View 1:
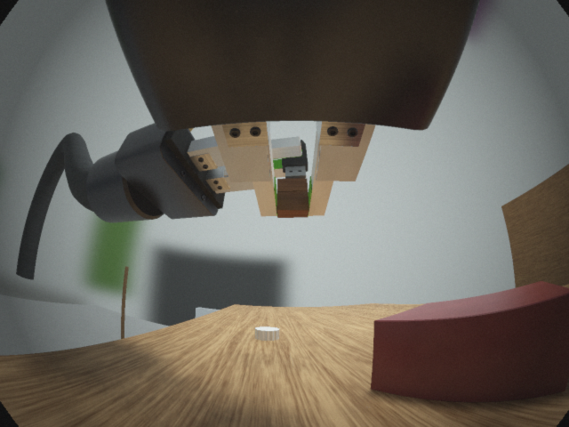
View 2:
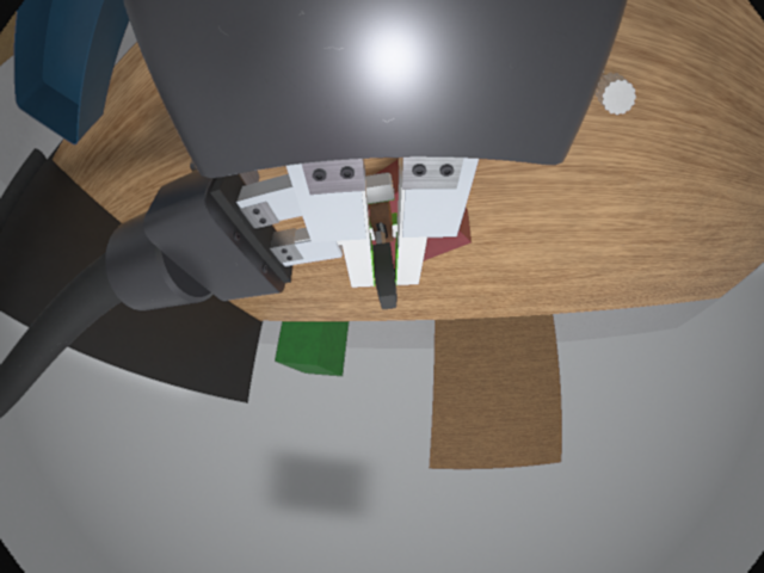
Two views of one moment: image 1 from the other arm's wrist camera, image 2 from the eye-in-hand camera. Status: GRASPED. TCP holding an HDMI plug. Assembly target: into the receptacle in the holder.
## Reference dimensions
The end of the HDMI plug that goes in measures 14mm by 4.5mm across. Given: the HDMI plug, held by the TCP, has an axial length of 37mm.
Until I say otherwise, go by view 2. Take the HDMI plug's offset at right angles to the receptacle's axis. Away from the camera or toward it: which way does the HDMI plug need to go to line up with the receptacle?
toward

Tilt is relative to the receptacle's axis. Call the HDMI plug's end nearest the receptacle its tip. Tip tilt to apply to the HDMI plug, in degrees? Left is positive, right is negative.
-3°
